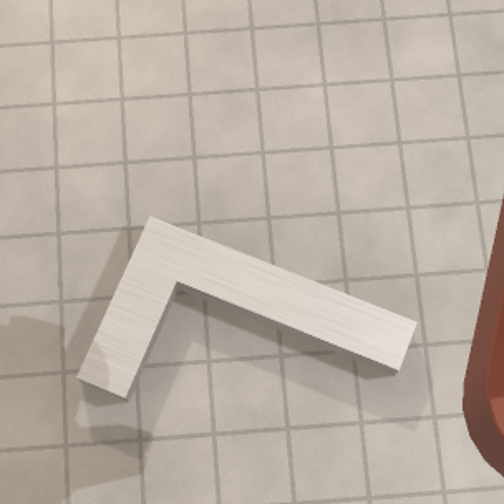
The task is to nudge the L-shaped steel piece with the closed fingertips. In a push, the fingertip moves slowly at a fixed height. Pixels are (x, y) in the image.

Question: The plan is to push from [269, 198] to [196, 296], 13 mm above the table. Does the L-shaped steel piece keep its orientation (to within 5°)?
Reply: No
